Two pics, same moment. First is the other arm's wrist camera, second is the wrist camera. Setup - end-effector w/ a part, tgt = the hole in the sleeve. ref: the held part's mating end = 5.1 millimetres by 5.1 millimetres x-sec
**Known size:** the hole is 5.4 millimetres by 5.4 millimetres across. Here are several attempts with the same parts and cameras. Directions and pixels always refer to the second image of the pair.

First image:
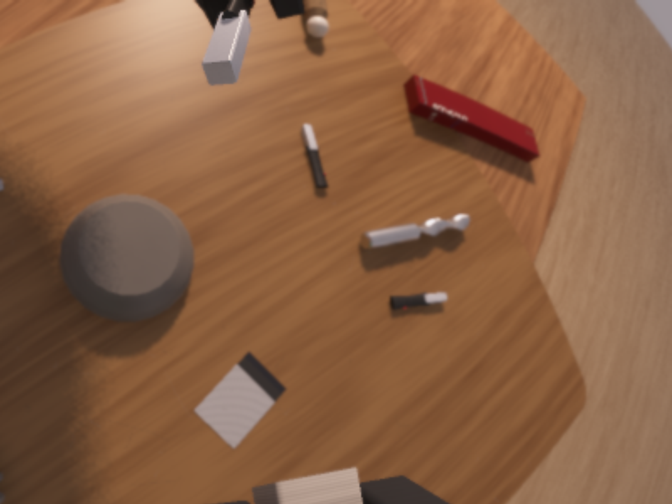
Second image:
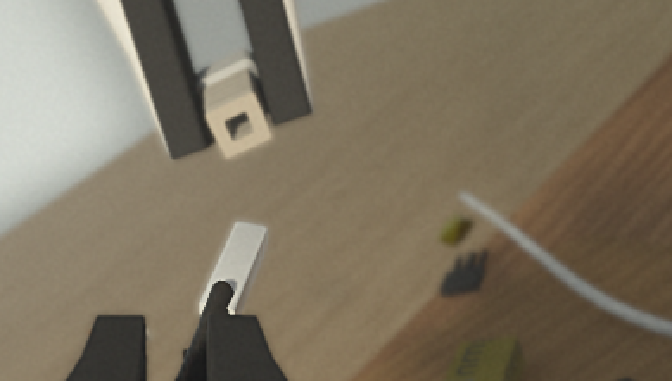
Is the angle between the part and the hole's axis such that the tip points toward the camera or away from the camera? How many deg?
toward, 6°

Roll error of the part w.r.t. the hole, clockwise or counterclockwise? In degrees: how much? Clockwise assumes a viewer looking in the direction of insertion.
clockwise, 26°
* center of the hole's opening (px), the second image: (239, 126)

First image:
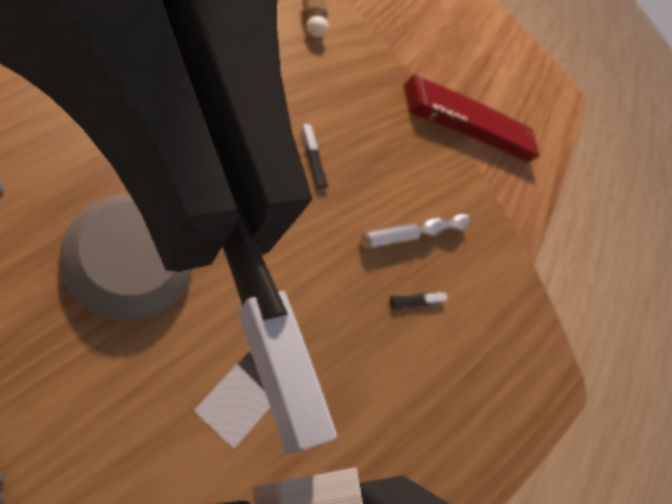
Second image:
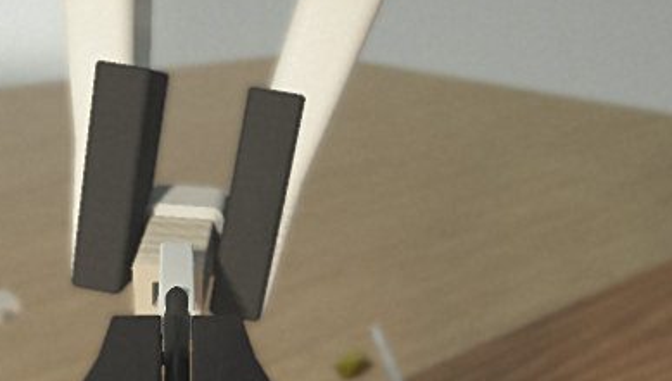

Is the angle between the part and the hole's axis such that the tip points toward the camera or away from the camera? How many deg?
away, 3°

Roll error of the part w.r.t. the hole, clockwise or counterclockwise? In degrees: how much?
0°

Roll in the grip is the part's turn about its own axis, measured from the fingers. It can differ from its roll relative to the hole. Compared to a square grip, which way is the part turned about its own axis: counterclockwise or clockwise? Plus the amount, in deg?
0°
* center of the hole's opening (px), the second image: (167, 295)

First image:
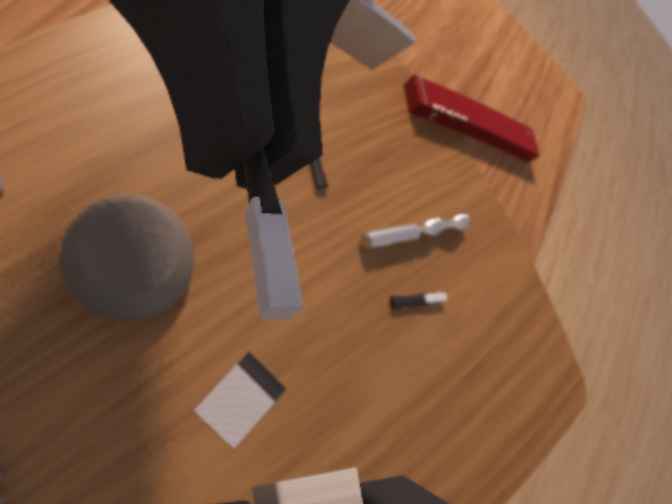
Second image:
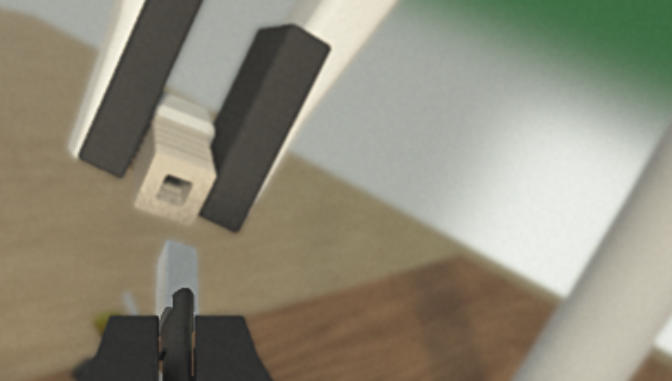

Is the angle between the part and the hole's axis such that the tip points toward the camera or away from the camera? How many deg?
away, 2°

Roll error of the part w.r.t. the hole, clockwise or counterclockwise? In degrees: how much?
counterclockwise, 2°

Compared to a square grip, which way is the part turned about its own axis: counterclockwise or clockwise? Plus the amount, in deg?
clockwise, 21°
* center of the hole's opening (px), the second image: (174, 190)

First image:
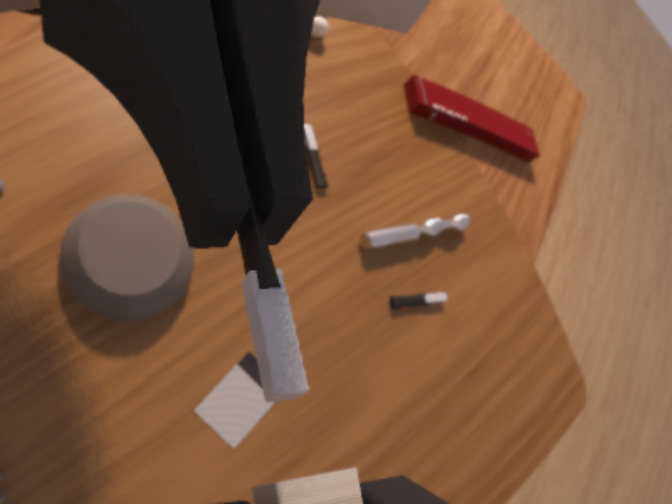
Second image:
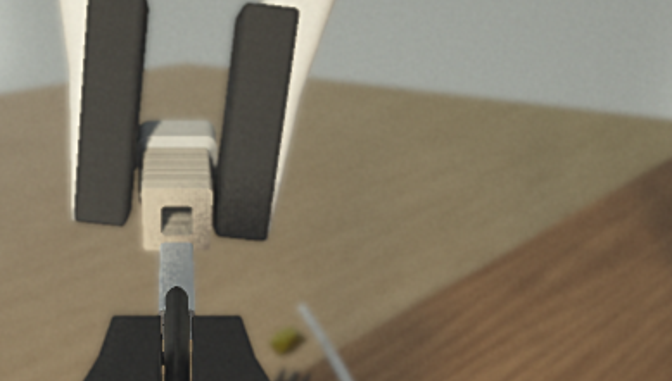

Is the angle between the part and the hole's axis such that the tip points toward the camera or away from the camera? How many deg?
0°

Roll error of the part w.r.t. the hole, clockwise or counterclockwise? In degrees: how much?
0°

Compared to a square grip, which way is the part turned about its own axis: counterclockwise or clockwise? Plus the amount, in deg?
0°
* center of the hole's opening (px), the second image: (176, 220)
